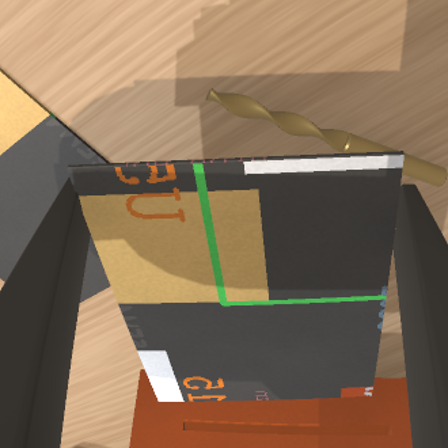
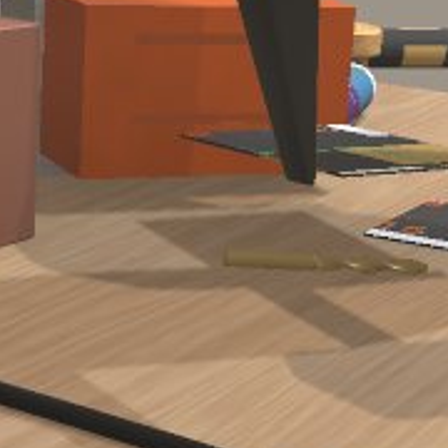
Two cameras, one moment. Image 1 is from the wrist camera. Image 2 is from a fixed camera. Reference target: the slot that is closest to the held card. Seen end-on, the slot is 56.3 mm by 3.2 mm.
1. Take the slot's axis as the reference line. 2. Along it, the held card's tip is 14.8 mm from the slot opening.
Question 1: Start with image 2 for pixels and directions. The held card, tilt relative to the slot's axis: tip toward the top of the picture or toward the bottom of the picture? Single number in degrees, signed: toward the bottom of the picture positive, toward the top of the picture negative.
6.6
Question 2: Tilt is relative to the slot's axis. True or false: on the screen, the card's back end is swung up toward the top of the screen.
True
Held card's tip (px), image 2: (262, 130)
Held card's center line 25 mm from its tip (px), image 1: (257, 351)
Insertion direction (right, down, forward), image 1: [-0.04, 0.75, 0.66]
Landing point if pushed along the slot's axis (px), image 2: (241, 120)
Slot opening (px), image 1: (288, 429)
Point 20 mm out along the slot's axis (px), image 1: (293, 391)
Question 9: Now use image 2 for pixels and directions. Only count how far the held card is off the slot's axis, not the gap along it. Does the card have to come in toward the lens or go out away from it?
in
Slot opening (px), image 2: (220, 118)
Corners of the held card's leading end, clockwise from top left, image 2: (184, 133), (337, 124), (337, 127), (184, 137)
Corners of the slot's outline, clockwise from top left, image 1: (183, 419), (391, 424), (392, 435), (182, 430)
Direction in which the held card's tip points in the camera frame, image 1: [0.05, 0.69, 0.72]
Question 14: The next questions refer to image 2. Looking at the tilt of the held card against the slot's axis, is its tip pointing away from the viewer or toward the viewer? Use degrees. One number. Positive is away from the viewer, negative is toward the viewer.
-2.6
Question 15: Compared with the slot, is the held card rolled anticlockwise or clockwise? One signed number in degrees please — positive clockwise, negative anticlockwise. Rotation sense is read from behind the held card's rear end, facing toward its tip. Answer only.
-1.2
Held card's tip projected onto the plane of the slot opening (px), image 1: (262, 426)
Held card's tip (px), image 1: (264, 399)
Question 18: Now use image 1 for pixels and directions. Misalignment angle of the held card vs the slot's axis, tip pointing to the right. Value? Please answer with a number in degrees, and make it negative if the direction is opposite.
4.7
